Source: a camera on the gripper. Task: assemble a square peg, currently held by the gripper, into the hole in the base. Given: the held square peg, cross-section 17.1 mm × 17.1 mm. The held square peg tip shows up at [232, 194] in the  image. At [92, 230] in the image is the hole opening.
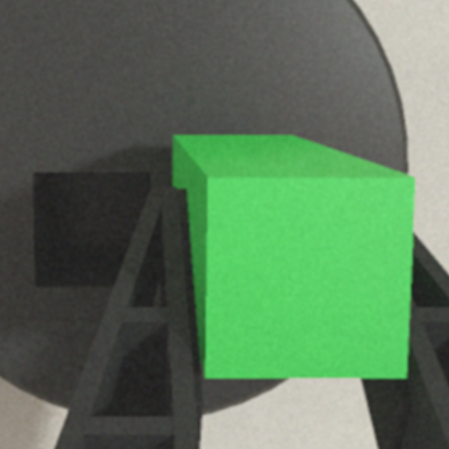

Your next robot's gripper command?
Move the square peg 20.8 mm to the left and 7.2 mm toward the bottom of the picture. Then push it straight in.
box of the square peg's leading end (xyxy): [172, 135, 292, 252]
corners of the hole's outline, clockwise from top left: [32, 171], [150, 171], [150, 287], [34, 287]
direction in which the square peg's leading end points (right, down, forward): [0.00, -0.16, 0.99]

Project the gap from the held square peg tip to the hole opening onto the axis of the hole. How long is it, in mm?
Hard to tell when looking along the axis: roughly 4 to 21 mm. A side view would help.
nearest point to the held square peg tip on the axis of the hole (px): [89, 243]
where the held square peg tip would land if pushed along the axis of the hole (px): [223, 185]
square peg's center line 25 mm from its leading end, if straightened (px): [253, 218]
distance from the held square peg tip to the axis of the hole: 22.0 mm
